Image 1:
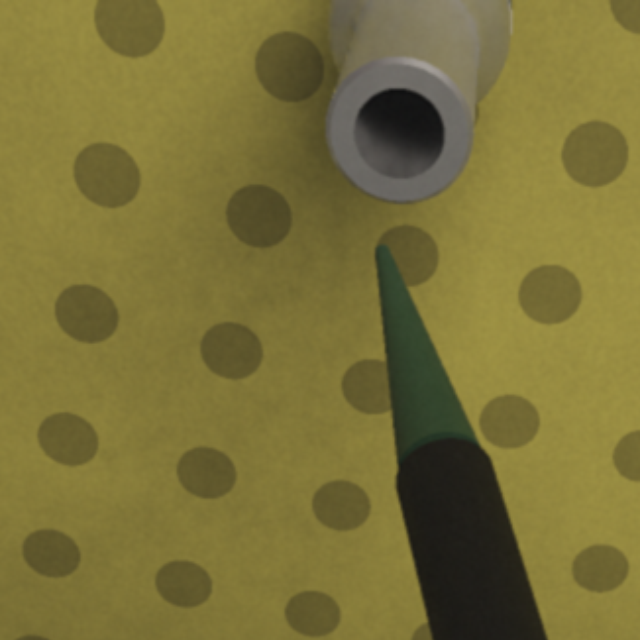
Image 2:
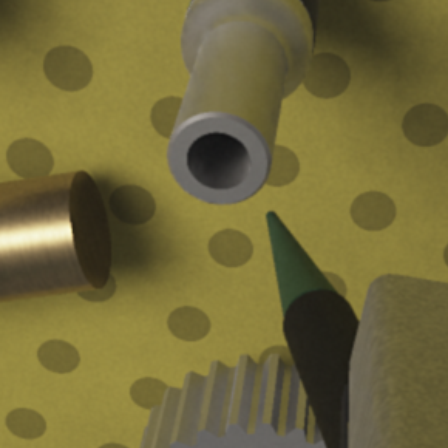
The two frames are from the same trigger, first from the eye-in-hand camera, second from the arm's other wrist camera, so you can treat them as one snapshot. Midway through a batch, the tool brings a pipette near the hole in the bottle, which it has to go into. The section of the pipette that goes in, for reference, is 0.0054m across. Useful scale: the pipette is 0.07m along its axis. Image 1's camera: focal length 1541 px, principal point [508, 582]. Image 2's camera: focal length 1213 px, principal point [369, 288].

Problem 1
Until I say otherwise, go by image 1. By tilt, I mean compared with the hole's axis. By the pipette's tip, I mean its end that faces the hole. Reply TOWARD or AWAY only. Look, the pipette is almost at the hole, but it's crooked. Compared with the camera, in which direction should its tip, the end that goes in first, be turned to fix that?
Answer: AWAY
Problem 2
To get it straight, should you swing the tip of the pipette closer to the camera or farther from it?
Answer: farther
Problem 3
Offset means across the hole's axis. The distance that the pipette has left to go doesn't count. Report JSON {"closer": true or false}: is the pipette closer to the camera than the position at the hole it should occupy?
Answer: {"closer": false}
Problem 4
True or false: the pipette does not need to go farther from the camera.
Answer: True
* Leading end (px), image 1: [382, 250]
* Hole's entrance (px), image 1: [399, 134]
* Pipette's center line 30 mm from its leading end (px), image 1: [459, 528]
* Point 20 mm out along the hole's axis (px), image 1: [381, 230]
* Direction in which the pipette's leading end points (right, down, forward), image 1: [-0.21, -0.69, 0.70]
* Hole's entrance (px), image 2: [218, 161]
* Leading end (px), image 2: [271, 215]
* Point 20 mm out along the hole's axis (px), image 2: [193, 264]
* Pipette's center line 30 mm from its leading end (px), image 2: [330, 348]
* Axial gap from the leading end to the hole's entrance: 7 mm
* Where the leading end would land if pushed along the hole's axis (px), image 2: [276, 181]
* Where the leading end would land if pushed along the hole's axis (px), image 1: [388, 216]
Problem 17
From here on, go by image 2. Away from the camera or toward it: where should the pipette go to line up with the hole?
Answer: Toward it
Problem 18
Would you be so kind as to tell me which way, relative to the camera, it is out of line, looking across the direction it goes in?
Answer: Away from the camera
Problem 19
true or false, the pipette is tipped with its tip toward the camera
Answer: false
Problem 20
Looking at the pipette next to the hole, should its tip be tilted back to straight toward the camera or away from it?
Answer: Its tip should be tilted back toward the camera.
